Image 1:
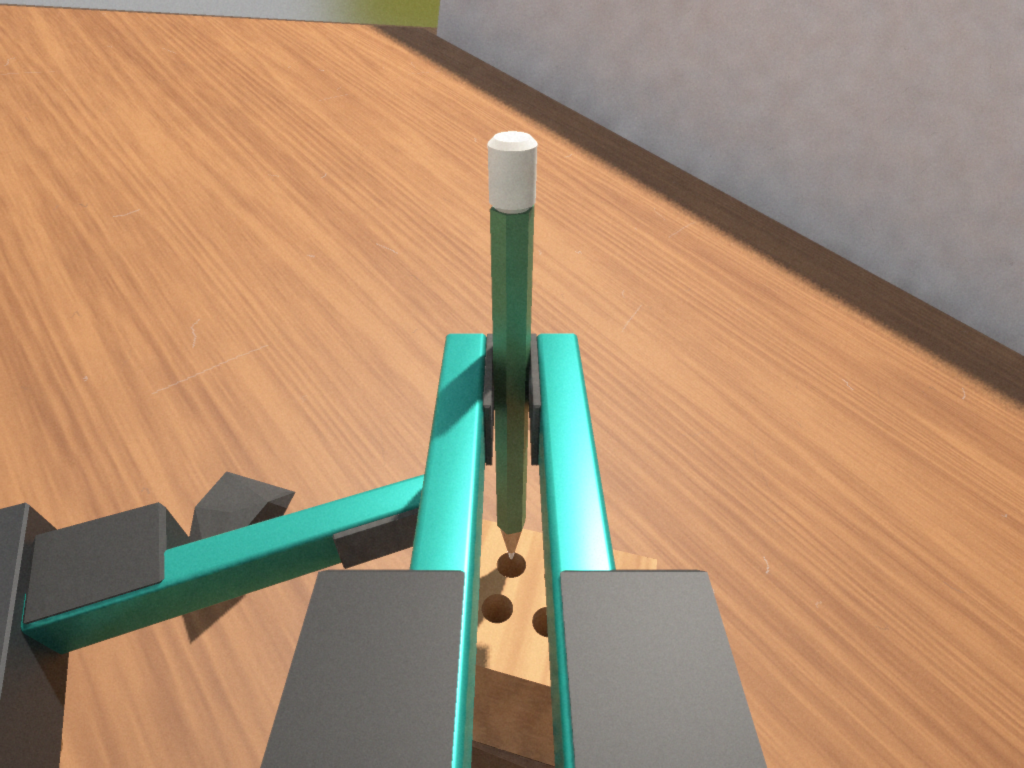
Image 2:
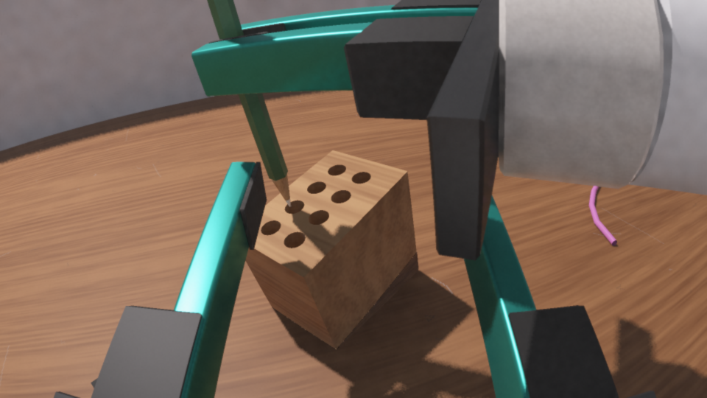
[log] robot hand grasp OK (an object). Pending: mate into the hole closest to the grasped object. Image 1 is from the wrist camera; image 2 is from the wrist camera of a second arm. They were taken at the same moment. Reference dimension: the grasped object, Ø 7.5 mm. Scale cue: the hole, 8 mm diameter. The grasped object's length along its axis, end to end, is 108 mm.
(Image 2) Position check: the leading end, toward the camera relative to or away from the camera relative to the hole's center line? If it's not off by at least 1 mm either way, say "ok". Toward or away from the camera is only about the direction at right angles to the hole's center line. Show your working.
Image 2: leading end at (290,206), hole at (294,206)
Image 1: leading end at (511,558), hole at (511,564)
Let g be the gap along the axis, d the offset away from image 2's camera, and s the offset to the right in image 2
s ≈ -1.5 mm
In image 2 it looks 0.9 mm out along the axis: 0.8 g + 0.6 d = 0.9
In image 1 it looks 0.0 mm across the axis (right is positive): 0.74 d + 0.68 s = 0.0
Solving: g = 0.1 mm, d = 1.4 mm
Answer: away

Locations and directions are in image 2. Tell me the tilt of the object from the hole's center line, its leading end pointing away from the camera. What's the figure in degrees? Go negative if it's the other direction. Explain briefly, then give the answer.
If it were straight, the object would be seen about 53° from end-on
It's seen about 53° from end-on
Its back end leans 53 - 53 = 0°
Answer: 0

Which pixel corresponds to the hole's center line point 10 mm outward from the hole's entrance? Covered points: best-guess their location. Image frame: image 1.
(511,542)

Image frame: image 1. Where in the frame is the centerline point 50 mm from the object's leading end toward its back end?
(511,422)

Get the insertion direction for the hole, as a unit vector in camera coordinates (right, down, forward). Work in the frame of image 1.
[0.00, 0.78, 0.63]

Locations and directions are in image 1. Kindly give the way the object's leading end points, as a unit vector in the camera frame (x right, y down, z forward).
[0.00, 0.78, 0.63]

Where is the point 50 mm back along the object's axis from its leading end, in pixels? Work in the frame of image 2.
(248,89)

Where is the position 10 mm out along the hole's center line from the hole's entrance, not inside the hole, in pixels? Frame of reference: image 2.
(287,186)

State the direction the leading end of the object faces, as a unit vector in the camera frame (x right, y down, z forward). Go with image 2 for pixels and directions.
[0.18, 0.76, 0.62]

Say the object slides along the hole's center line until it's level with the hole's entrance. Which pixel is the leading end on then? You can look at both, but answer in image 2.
(290,206)

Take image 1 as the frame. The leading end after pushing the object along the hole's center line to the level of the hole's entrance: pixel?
(511,558)
